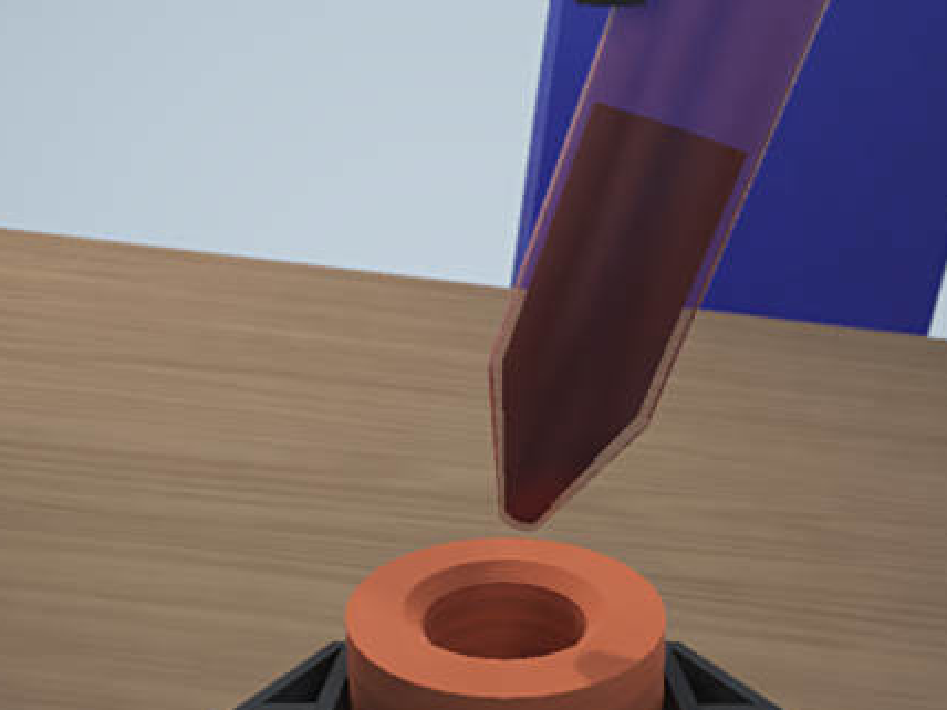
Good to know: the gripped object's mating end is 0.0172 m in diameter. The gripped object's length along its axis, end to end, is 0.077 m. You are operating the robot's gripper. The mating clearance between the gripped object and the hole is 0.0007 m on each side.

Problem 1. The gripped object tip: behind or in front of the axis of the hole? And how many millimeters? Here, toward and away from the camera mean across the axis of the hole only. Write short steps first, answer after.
Tip at [518, 520], hole at [503, 604]
Gap along the axis ≈ 11.1 mm
Pushed straight in, it lands at [519, 614]
Its miss has a component of 9.9 px toward the viewer
Scale that way ≈ 4.5 px/mm
Offset = 9.9 / 4.5 = 2.2 mm
Answer: In front, 2.2 mm

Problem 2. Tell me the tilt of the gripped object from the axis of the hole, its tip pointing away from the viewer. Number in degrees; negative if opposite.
5

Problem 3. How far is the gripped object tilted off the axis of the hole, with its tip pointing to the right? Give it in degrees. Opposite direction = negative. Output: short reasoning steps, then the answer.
Tip at [518, 520]
50 mm back along its center line: [702, 45]
If it were straight, that would be at [512, 21]
The difference has a component of 184.8 px to the right
At about 11.13 px/mm, that's 184.8 / 11.13 = 16.6 mm
Its rear end leans asin(16.6 / 50) = 19° that way, so its tip points to the left
Answer: -19

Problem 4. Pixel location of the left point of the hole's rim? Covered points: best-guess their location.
[421, 604]

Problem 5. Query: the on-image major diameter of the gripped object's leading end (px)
40 px

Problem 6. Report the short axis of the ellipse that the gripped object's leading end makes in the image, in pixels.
18 px

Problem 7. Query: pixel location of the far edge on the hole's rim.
[503, 567]

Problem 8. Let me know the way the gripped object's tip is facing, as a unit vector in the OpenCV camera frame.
[-0.30, 0.89, 0.33]

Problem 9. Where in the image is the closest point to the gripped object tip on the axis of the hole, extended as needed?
[502, 512]
